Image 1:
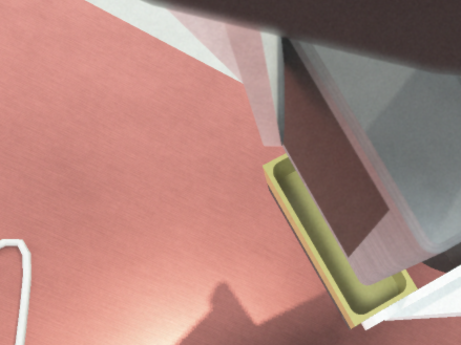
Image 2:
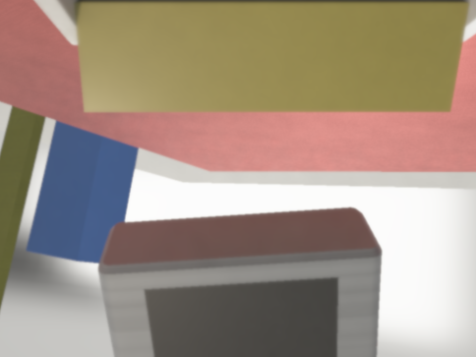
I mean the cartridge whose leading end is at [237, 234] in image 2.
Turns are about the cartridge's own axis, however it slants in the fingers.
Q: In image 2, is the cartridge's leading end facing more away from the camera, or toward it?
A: Toward
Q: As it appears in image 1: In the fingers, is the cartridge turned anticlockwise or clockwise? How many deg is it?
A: 29° anticlockwise
